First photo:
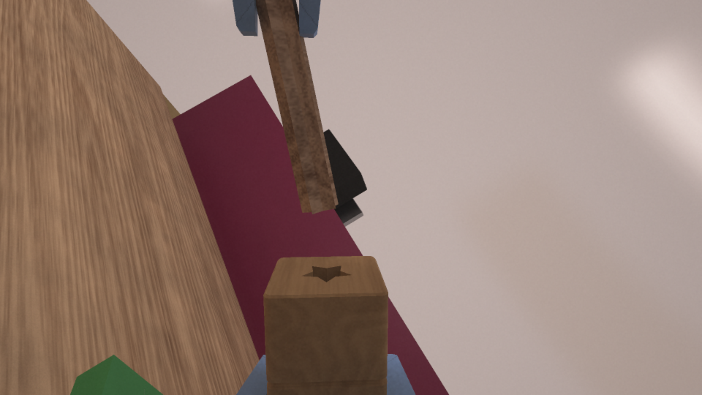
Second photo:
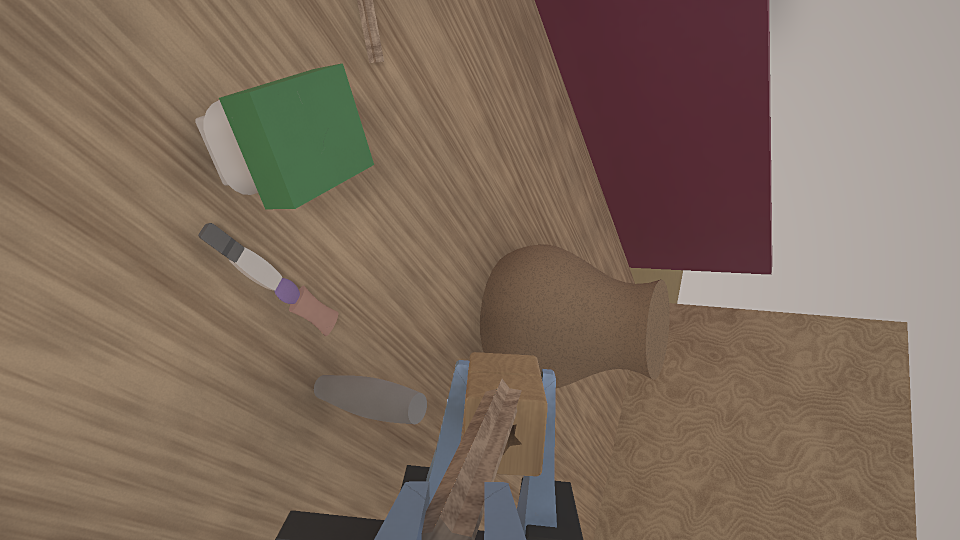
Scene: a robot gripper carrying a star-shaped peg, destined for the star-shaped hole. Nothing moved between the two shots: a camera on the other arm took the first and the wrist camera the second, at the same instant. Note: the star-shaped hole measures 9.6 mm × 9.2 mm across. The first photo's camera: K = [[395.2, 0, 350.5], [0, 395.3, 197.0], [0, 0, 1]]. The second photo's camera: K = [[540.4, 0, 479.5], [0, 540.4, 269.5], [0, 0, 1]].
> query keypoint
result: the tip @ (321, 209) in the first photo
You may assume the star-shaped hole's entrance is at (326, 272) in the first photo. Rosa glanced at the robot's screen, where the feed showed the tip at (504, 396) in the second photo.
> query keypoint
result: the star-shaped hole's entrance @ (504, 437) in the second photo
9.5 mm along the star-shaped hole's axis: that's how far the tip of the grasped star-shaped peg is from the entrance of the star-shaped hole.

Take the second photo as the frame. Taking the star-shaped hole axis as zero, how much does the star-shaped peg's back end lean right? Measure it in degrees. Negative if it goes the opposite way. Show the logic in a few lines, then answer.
Tip at (504, 396)
30 mm back along its center line: (476, 465)
If it were straight, that would be at (508, 470)
The difference has a component of 31.9 px left
At about 5.51 px/mm, that's 31.9 / 5.51 = 5.8 mm
Its back end leans asin(5.8 / 30) = 11° that way, so its tip points right
=> -11
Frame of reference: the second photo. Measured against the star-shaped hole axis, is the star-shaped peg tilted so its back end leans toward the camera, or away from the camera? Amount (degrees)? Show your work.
Tip at (504, 396)
30 mm back along its center line: (476, 465)
If it were straight, that would be at (508, 470)
The difference has a component of 3.8 px toward the camera
At about 4.96 px/mm, that's 3.8 / 4.96 = 0.8 mm
Its back end leans asin(0.8 / 30) = 2° that way, so its tip points away from the camera
=> Toward, 2 degrees
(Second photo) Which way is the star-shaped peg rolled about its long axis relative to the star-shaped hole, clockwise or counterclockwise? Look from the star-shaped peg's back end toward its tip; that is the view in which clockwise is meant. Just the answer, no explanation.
Clockwise
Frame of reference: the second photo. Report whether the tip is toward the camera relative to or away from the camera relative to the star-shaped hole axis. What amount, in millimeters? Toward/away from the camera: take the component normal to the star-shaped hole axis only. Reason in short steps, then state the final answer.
The second photo: tip at (504, 396), star-shaped hole at (504, 437)
The first photo: tip at (321, 209), star-shaped hole at (326, 272)
Let g be the gap along the axis, d the offset away from the second photo's camera, and s the offset to the right in the second photo
s ≈ 0.6 mm
In the second photo it looks -9.3 mm out along the axis: 0.49 g + 0.87 d = -9.3
In the first photo it looks 14.3 mm out along the axis: 0.94 g - 0.33 d + 0.03 s = 14.3
Solving: g = 9.6 mm, d = -16.1 mm
=> Toward, 16.1 mm
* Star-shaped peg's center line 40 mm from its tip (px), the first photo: (282, 28)
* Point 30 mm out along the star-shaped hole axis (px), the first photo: (324, 114)
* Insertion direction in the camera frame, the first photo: [0.00, 0.99, 0.15]
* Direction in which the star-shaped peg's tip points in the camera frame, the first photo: [0.20, 0.97, 0.15]
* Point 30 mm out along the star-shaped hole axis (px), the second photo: (507, 513)
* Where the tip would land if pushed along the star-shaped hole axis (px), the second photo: (503, 379)
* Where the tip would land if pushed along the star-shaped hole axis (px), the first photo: (322, 249)
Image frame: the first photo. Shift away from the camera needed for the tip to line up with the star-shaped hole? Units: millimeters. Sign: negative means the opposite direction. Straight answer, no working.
-16.1
